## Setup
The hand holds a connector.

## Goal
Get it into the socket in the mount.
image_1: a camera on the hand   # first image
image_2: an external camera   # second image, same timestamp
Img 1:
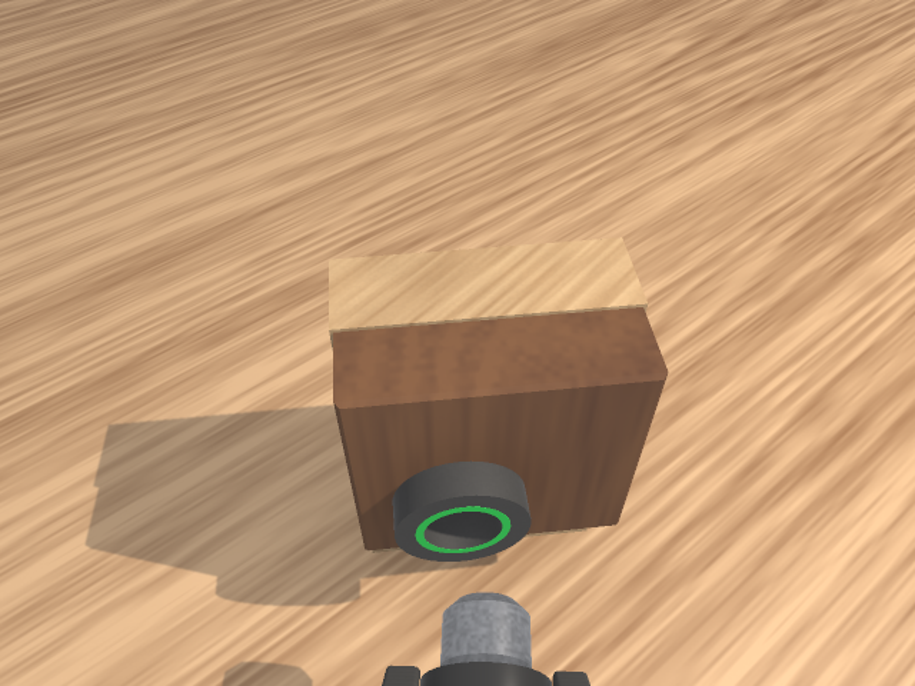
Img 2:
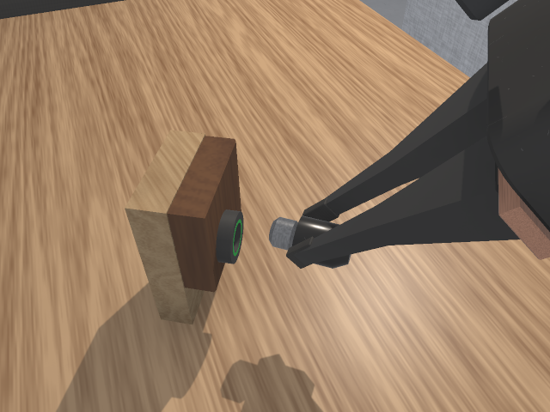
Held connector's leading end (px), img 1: (486, 604)
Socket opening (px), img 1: (463, 530)
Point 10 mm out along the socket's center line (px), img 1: (469, 576)
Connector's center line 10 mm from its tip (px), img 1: (486, 659)
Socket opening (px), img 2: (237, 237)
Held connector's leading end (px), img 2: (272, 230)
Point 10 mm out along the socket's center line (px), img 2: (255, 240)
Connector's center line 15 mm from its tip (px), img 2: (299, 237)
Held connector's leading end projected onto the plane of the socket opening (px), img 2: (237, 226)
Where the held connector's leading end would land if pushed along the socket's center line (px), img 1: (473, 513)

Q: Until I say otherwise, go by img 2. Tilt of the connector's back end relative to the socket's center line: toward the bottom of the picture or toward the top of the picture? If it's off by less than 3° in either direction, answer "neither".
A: Down

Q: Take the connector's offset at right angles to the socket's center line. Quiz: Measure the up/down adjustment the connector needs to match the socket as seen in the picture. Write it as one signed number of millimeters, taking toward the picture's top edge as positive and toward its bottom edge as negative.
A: -6.2 mm

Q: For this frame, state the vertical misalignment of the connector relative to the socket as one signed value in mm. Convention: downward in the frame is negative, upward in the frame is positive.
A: +6.2 mm

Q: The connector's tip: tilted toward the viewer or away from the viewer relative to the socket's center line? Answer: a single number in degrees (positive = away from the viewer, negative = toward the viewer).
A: 5

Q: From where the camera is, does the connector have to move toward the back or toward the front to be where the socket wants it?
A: back

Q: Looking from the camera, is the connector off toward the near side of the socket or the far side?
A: Near side
